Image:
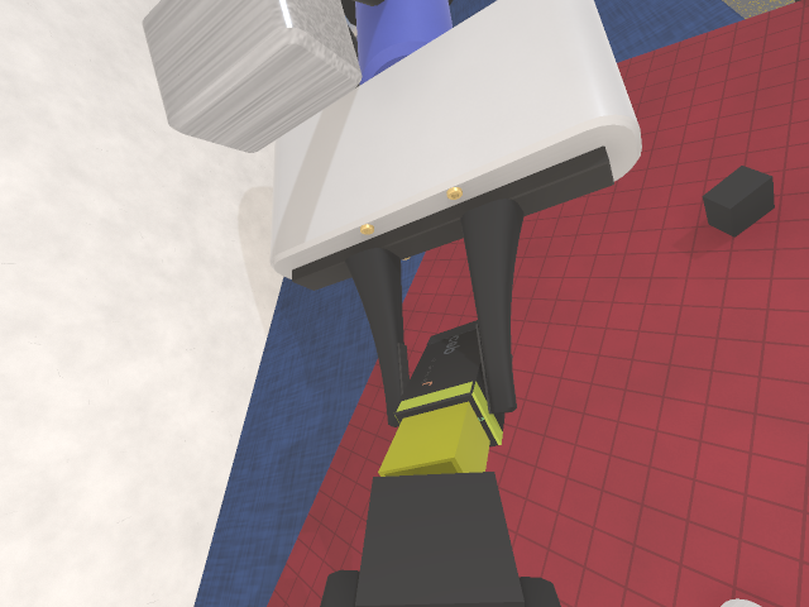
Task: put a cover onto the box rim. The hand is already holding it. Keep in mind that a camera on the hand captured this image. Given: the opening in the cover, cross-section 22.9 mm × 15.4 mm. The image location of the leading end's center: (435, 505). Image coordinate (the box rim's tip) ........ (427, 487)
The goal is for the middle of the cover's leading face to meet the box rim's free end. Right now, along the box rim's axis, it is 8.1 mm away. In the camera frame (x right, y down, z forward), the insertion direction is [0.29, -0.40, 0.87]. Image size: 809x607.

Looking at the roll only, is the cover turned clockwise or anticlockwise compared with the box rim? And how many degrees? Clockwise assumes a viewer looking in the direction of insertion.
clockwise, 23°

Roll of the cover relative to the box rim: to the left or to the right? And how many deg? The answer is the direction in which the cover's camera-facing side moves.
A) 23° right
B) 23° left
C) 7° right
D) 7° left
A

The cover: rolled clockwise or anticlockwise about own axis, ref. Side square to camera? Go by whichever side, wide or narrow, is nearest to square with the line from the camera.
anticlockwise

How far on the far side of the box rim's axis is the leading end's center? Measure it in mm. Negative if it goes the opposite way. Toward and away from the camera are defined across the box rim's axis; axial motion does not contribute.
-4.9

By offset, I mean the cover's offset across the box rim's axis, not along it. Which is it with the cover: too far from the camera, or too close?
Too close to the camera, 4.9 mm.

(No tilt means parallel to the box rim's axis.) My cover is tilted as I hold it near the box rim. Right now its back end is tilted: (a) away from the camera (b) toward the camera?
b

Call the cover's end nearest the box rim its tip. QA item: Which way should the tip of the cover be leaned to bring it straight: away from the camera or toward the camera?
The tip should be leaned 6° toward the camera.

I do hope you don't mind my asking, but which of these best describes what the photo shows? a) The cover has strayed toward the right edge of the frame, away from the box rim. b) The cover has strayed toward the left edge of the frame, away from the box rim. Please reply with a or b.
a

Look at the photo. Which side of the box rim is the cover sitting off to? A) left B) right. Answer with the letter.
B

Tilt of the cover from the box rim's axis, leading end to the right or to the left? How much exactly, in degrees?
left, 14°
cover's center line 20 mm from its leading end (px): (440, 598)
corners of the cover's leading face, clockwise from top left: (373, 475), (494, 470), (495, 533), (382, 537)
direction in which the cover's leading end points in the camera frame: [0.03, -0.36, 0.93]
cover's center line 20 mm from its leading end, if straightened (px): (410, 598)
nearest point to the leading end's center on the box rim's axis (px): (419, 515)
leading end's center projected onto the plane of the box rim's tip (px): (443, 477)
